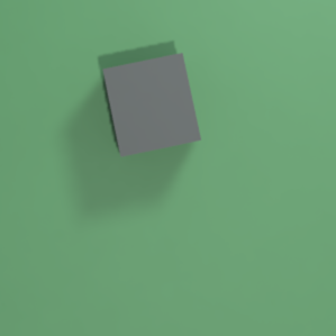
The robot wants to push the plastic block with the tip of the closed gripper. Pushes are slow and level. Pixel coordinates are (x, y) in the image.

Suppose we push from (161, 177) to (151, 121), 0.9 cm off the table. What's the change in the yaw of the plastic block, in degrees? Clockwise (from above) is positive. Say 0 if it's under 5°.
0
